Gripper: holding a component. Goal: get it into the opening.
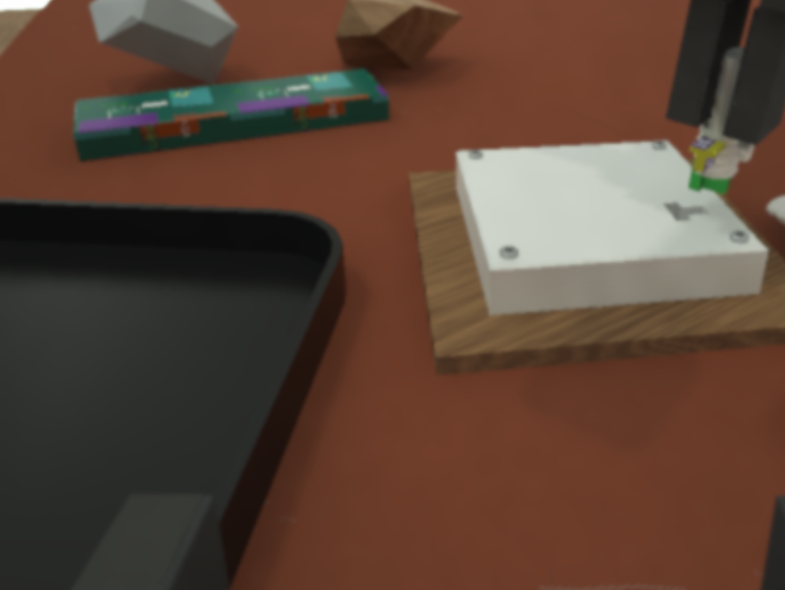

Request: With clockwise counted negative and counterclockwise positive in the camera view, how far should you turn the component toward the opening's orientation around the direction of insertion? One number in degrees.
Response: +43°
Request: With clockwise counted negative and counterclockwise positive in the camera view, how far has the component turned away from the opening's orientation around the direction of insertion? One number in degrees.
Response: -43°
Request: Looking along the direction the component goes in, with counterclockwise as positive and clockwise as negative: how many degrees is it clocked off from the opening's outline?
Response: -43°
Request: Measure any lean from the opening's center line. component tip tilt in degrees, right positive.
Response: -3
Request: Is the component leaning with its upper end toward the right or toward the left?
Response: Its upper end is leaning toward the right.
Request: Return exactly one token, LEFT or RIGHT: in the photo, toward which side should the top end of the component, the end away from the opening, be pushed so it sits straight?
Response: LEFT
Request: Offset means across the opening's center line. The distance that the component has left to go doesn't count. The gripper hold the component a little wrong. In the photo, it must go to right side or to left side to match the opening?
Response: Left side
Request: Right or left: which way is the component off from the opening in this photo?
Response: It's off to the right.
